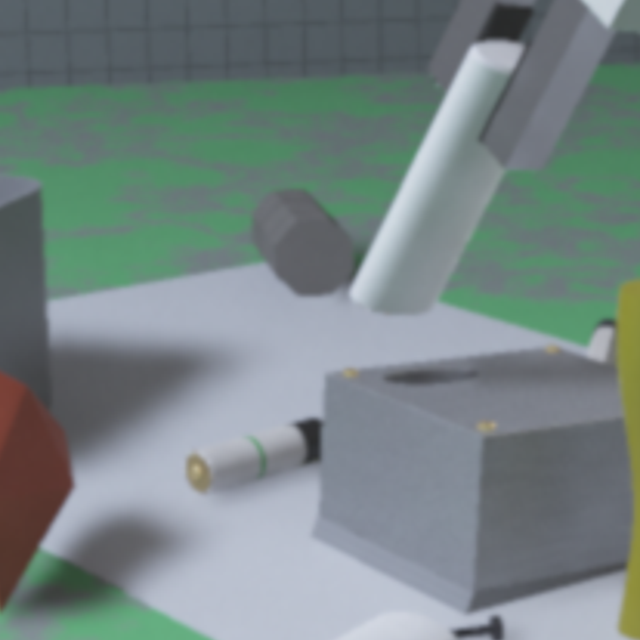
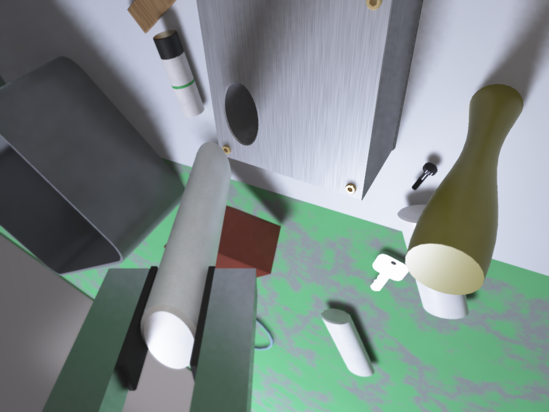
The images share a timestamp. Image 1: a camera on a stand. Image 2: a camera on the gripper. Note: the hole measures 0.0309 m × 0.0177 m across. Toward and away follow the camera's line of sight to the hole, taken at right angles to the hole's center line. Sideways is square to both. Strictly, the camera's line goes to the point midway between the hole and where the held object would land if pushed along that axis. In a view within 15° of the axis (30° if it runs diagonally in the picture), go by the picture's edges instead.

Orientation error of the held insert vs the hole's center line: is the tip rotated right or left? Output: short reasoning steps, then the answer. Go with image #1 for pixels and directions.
Tip at (391,301)
50 mm back along its center line: (461,163)
If it were straight, that would be at (399,127)
The difference has a component of 63.5 px right
At about 3.59 px/mm, that's 63.5 / 3.59 = 17.7 mm
Its rear end leans asin(17.7 / 50) = 21° that way, so its tip points left
=> Left
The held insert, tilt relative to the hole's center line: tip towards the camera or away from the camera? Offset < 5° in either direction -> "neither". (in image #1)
Away
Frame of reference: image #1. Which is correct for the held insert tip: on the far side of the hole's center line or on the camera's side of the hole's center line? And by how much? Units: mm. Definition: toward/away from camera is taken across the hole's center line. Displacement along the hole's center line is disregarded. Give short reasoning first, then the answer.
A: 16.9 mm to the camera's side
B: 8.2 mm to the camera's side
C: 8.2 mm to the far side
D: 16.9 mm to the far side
Image #1: tip at (391,301), hole at (431,375)
Image #2: tip at (213,169), hole at (240,115)
Let g be the gap along the axis, d the offset away from image #1's camera, and s the offset to the right in image #1
s ≈ -12.6 mm
In image #1 it looks 20.7 mm out along the axis: 0.97 g + 0.24 d = 20.7
In image #2 it looks 10.3 mm across the axis (down is positive): -0.98 d - 0.18 s = 10.3
Solving: g = 23.4 mm, d = -8.2 mm
=> B
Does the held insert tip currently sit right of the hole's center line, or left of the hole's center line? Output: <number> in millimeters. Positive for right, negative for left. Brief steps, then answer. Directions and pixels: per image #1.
Tip at (391,301), hole at (431,375)
Gap along the axis ≈ 23.3 mm
Pushed straight in, it lands at (387,380)
Its miss has a component of 43.3 px left
Scale that way ≈ 3.44 px/mm
Offset = 43.3 / 3.44 = 12.6 mm
=> -12.6
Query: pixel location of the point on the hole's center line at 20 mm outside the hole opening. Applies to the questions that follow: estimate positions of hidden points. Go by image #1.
(434,308)
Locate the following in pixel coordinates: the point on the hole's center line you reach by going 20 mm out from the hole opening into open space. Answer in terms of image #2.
(214,137)
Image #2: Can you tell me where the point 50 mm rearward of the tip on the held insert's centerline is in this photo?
(193,248)
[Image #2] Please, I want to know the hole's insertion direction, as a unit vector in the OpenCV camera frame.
[0.49, -0.60, 0.64]
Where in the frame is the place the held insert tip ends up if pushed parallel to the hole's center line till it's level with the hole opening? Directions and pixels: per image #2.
(242,143)
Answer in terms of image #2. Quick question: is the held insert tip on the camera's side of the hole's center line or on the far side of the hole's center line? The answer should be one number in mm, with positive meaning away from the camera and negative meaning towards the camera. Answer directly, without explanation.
11.3
